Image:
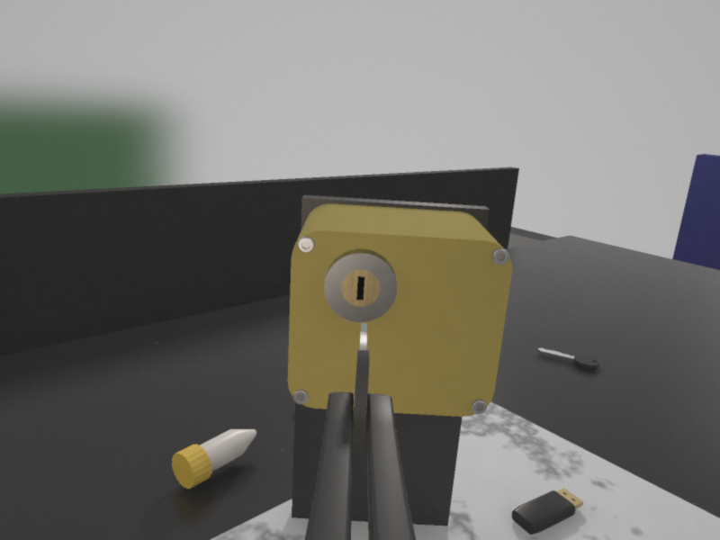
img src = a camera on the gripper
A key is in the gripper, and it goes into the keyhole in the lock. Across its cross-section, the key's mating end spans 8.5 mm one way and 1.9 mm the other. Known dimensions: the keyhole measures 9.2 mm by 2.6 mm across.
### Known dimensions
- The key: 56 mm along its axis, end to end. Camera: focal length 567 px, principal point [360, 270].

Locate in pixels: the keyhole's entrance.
[360, 288]
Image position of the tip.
[363, 330]
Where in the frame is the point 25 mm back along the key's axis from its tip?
[362, 364]
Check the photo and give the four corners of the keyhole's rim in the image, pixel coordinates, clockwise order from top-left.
[357, 276], [364, 276], [363, 300], [356, 299]
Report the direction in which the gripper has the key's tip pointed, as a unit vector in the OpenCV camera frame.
[0.02, -0.26, 0.96]
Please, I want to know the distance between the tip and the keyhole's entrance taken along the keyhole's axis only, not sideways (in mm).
33
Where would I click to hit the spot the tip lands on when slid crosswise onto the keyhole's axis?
[360, 322]
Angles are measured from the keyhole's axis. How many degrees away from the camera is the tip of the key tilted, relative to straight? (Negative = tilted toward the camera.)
2°
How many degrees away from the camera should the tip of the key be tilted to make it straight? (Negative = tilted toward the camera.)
-2°
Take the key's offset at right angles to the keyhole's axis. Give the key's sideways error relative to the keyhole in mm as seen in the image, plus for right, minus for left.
+1 mm
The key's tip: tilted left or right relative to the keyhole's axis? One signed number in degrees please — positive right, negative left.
1
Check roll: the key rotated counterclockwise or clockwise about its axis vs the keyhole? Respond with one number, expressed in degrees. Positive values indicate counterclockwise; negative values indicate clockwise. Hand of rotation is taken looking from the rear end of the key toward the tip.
0
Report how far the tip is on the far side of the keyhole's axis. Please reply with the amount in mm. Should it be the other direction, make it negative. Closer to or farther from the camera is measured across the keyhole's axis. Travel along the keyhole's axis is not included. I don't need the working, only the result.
3
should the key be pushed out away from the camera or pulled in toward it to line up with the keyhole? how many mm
pulled in toward the camera, 3 mm
